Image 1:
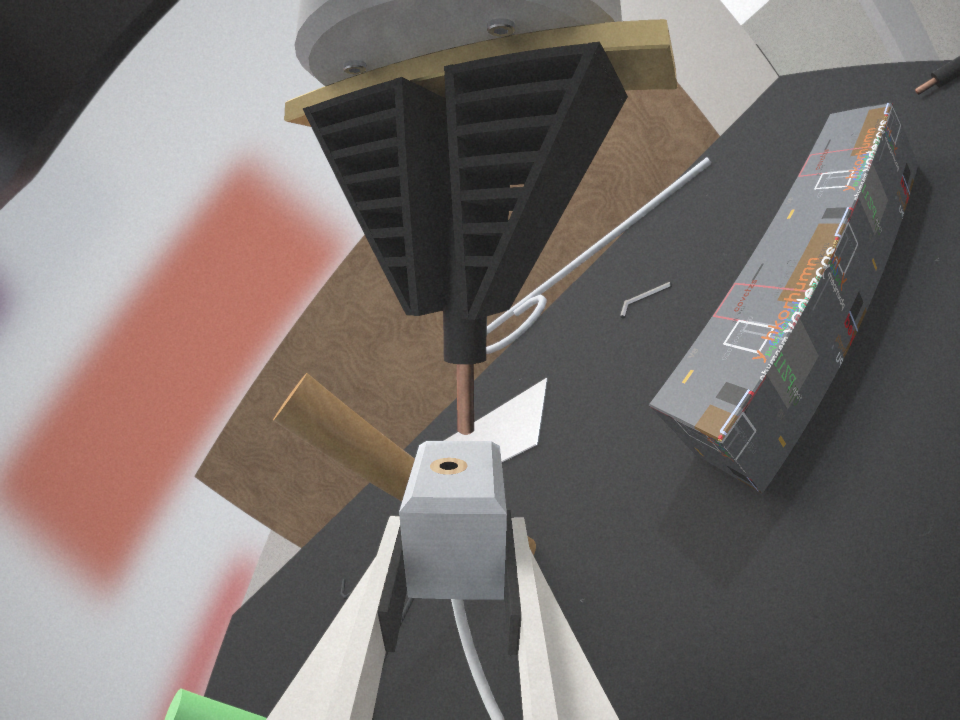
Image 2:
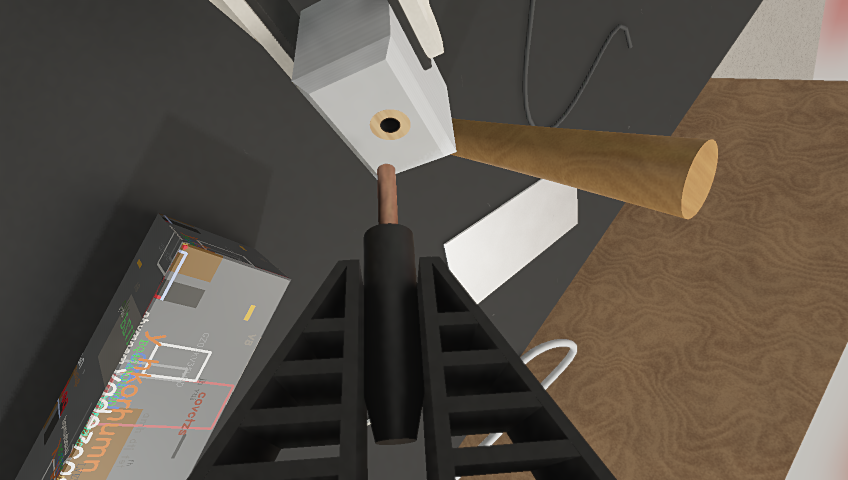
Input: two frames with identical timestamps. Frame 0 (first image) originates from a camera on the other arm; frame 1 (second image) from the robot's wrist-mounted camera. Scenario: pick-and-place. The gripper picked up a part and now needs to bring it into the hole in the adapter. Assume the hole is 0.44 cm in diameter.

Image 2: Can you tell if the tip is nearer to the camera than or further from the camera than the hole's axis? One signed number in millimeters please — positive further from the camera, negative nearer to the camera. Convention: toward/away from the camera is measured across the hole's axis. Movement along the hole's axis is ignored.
6.4
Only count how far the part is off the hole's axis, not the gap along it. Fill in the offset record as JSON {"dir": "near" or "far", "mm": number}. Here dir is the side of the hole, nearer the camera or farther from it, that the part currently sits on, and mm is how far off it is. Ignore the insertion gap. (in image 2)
{"dir": "far", "mm": 6.4}
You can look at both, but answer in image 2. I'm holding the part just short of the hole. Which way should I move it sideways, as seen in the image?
Right.
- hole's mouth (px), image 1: (448, 465)
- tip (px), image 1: (466, 432)
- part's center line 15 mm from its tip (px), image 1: (465, 372)
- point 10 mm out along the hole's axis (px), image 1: (447, 426)
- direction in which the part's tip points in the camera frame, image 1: [0.00, 0.97, 0.23]
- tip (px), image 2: (386, 167)
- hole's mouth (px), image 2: (390, 125)
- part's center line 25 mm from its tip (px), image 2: (389, 268)
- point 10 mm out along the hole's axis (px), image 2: (391, 160)
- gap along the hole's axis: 6.3 mm
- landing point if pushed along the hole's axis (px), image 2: (385, 146)
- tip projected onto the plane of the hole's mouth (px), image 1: (466, 456)
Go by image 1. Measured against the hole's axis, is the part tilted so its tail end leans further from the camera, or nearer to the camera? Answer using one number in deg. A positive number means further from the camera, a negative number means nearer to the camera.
-0.1
